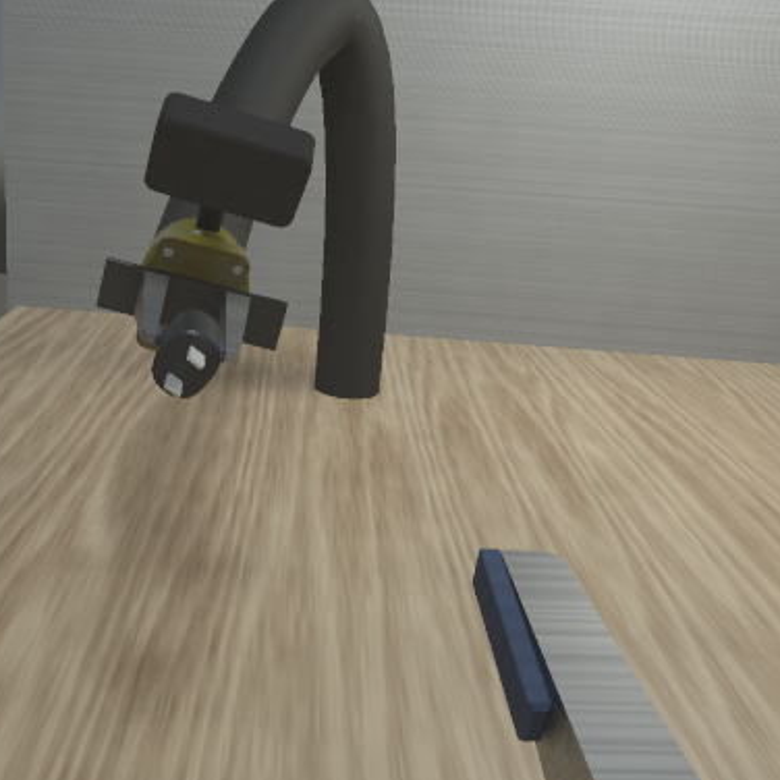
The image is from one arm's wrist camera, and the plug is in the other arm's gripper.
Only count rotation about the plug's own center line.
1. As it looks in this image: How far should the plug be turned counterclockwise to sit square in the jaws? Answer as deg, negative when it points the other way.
25

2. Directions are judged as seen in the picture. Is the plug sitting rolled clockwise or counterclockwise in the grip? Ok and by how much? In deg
Clockwise, 25°

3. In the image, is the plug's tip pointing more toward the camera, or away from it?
Toward

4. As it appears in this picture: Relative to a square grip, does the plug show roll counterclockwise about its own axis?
No

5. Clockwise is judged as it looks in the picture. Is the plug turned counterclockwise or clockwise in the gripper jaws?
Clockwise
